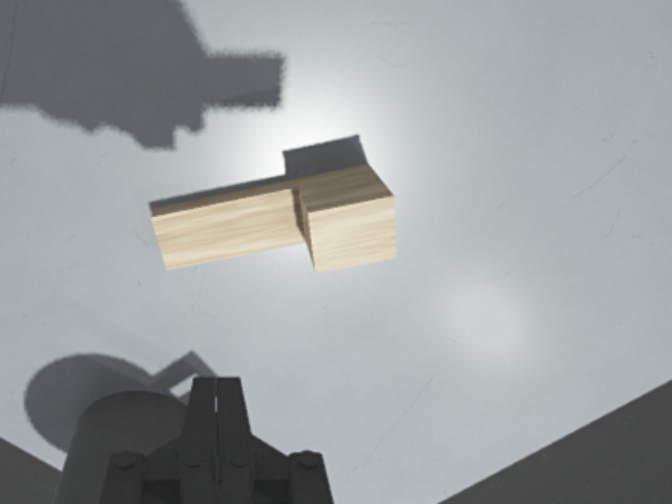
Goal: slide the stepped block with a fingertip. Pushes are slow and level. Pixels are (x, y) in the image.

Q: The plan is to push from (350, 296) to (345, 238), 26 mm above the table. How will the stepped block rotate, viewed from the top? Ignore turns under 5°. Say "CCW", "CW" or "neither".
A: CCW
